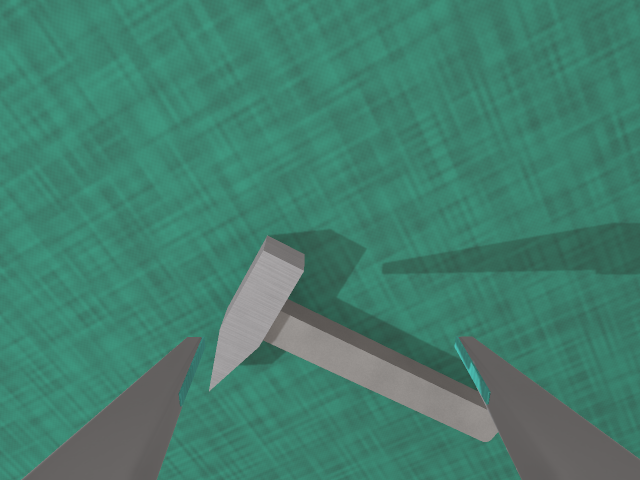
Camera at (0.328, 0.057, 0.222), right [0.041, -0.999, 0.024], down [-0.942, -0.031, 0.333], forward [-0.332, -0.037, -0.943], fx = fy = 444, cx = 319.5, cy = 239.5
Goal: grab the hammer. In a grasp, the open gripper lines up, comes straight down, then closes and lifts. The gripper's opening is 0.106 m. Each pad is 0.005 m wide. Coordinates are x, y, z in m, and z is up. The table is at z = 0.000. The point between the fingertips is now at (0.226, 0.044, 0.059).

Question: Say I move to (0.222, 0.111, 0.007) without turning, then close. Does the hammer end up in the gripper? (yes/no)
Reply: yes
